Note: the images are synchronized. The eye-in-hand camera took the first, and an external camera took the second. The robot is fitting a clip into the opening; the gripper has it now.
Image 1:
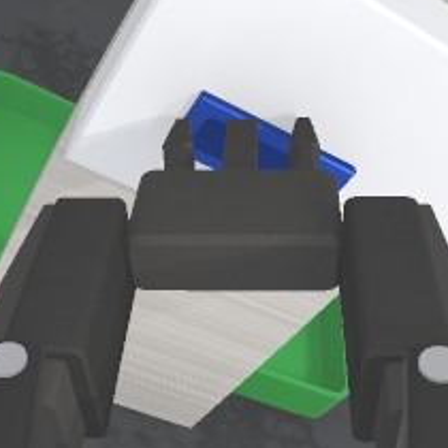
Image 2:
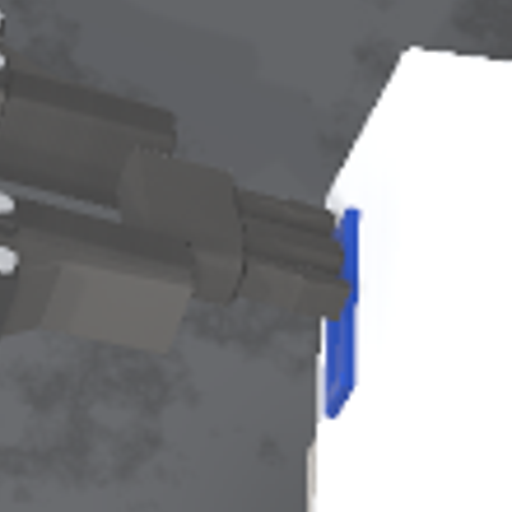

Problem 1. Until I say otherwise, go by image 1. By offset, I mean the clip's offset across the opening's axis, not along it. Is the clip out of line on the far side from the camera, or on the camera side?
On the camera side, 6.1 mm.
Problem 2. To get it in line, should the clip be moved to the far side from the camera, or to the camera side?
To the far side from the camera, 6.1 mm.
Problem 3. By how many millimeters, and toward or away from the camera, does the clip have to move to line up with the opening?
6.1 mm away from the camera.
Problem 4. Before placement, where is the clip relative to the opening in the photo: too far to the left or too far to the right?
It's too far to the left.
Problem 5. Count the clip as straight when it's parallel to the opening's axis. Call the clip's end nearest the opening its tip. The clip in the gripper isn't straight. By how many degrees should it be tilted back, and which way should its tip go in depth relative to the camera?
7°, tip toward the camera
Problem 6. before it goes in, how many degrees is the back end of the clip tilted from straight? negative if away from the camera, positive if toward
+7°
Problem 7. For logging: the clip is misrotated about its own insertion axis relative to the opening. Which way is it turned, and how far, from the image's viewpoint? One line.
counterclockwise 32 degrees
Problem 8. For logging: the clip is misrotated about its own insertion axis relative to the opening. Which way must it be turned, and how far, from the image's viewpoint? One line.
clockwise 32 degrees
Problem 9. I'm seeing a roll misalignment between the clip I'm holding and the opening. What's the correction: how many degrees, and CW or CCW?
32° CW
